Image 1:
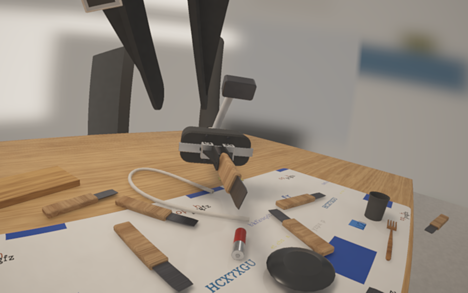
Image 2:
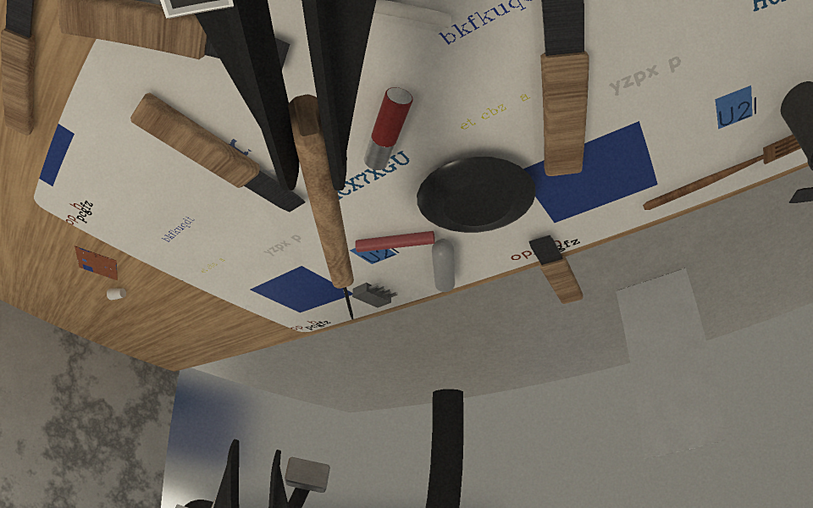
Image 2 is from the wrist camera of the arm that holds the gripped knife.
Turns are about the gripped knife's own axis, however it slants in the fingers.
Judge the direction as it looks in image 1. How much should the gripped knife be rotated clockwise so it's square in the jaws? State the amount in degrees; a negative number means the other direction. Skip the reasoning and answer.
-17.8
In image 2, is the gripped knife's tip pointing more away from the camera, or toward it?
Away
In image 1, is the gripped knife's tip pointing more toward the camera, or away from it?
Toward
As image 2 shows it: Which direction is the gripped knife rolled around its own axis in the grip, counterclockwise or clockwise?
Counterclockwise
